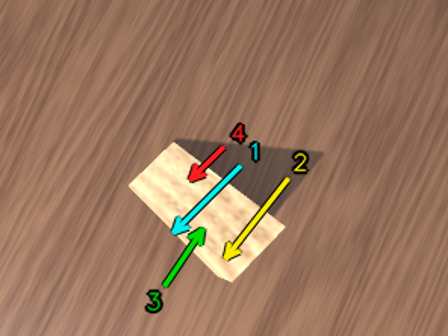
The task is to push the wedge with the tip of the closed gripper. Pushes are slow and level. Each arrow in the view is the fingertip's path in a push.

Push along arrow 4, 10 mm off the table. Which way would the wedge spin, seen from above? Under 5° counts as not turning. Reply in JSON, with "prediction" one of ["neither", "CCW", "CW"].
{"prediction": "CCW"}
